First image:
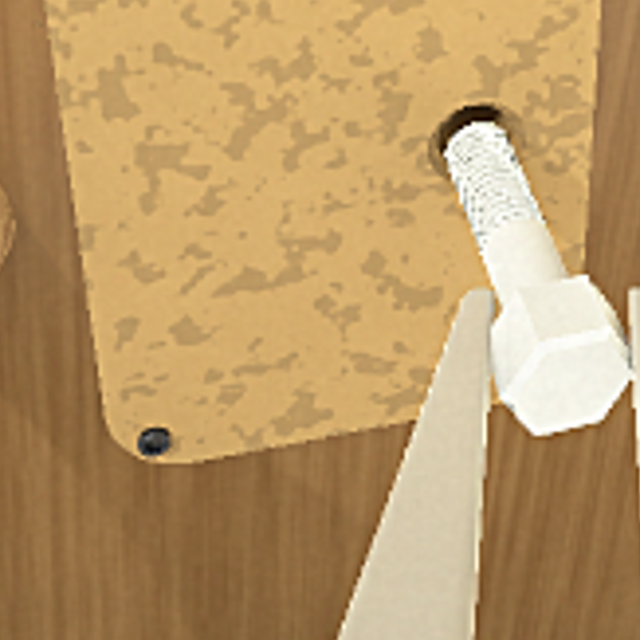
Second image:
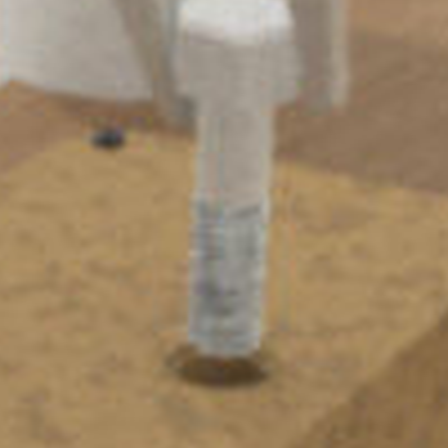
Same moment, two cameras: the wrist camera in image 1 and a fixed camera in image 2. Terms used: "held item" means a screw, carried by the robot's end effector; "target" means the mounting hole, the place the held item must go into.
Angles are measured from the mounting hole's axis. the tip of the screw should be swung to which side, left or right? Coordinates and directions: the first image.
right
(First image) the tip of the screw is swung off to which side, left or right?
left
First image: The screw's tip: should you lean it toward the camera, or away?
away
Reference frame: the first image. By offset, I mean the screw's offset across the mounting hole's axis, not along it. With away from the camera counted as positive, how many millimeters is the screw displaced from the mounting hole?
-1.3 mm
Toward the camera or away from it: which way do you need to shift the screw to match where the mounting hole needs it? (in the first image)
Away
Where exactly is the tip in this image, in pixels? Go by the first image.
x=476, y=147
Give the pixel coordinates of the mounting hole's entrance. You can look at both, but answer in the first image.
x=477, y=144
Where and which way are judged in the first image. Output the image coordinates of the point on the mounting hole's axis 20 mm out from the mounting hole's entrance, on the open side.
x=514, y=254
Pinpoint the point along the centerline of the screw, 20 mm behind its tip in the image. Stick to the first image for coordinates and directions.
x=522, y=261
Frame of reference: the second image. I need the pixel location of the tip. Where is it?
x=223, y=339
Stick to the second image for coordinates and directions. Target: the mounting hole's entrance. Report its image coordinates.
x=222, y=363
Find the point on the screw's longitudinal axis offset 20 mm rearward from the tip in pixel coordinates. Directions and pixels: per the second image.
x=233, y=168
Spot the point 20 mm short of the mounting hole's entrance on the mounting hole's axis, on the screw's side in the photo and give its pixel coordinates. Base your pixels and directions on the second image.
x=225, y=188
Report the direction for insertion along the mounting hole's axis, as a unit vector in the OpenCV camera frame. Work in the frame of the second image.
[-0.03, 0.93, 0.35]
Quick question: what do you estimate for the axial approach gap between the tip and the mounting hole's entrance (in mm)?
2.1
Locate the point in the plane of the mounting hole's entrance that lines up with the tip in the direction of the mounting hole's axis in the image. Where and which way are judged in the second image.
x=223, y=358
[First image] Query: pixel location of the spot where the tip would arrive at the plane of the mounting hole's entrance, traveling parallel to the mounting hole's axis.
x=472, y=137
